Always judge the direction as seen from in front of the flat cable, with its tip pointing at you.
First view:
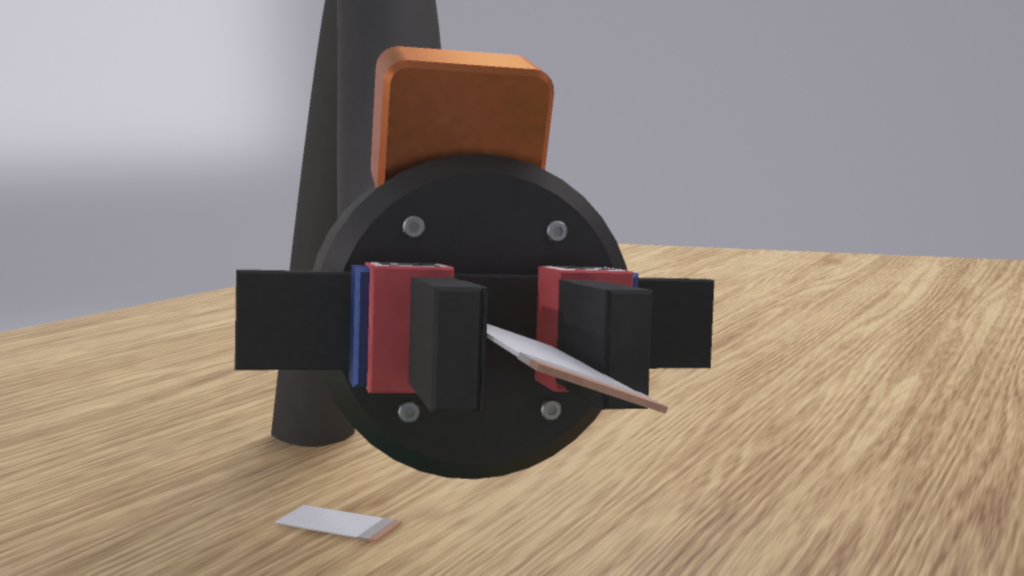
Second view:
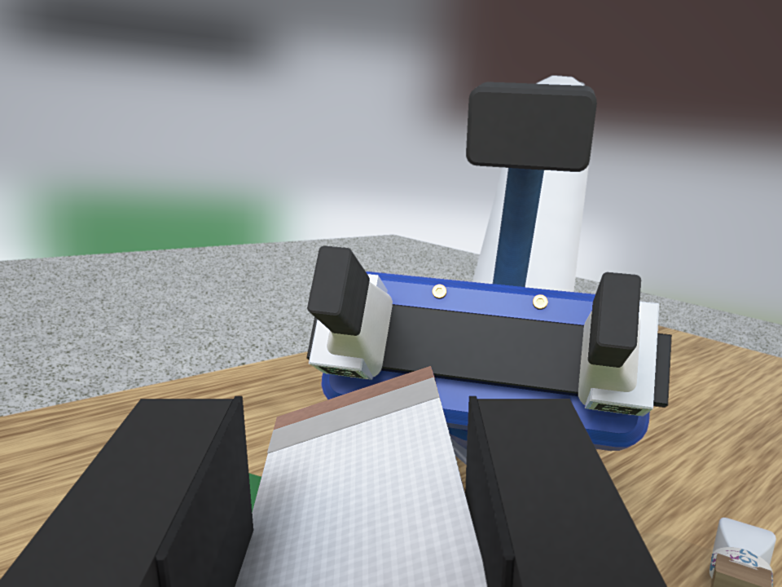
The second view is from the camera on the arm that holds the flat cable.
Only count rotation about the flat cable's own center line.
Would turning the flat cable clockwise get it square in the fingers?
No

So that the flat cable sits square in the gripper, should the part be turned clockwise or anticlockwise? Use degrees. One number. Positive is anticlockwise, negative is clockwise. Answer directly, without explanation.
+18
